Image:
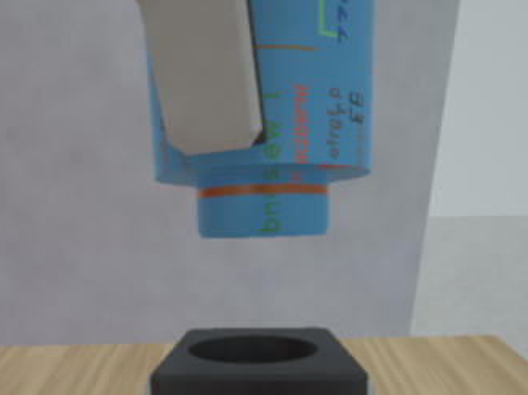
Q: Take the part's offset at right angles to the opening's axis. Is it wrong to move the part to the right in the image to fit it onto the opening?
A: Yes
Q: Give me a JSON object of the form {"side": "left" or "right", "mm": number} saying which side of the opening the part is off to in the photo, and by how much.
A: {"side": "right", "mm": 2.1}
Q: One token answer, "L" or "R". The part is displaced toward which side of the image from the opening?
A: R
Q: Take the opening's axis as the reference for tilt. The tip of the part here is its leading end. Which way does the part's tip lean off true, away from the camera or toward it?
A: Away
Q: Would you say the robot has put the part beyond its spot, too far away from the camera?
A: No
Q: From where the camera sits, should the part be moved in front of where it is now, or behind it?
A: behind
